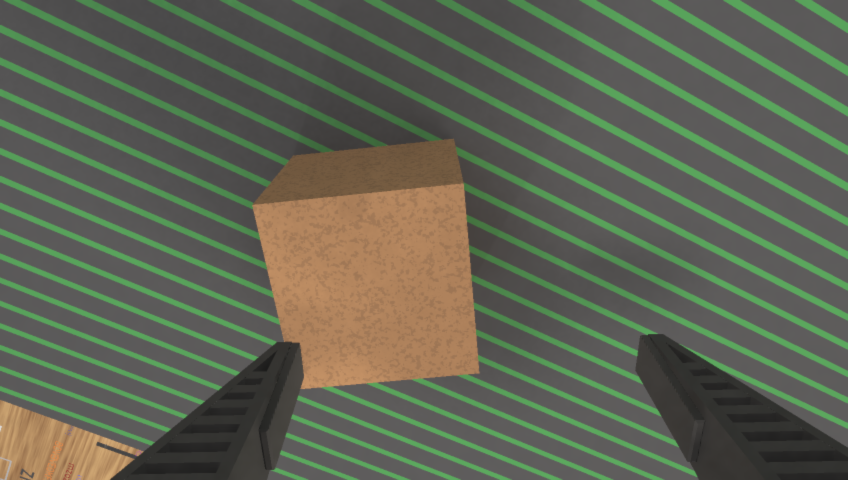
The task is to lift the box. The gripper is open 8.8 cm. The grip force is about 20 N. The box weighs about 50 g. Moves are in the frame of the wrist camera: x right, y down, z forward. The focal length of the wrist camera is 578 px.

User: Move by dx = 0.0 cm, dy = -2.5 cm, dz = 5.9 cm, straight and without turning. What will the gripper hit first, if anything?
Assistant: The box

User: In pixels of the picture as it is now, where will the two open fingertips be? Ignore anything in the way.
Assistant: [336, 258] and [576, 253]

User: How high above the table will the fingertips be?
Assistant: 1.4 cm

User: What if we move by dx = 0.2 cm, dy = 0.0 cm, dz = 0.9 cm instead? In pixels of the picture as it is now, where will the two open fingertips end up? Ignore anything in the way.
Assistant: [317, 351] and [632, 344]

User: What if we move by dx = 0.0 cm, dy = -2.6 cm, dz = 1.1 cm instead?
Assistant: [310, 259] and [623, 252]
